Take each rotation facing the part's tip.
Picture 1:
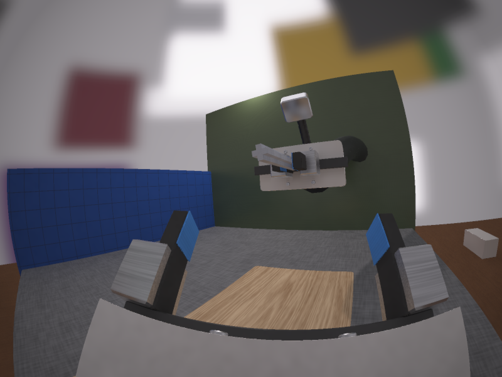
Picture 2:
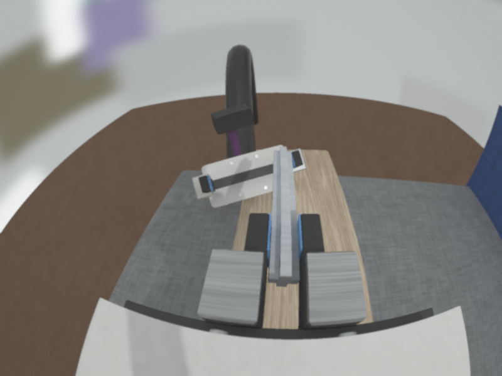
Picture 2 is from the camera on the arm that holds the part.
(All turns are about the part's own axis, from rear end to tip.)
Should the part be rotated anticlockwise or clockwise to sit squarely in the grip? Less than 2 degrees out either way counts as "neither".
Clockwise

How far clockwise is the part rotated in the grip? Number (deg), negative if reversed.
-6
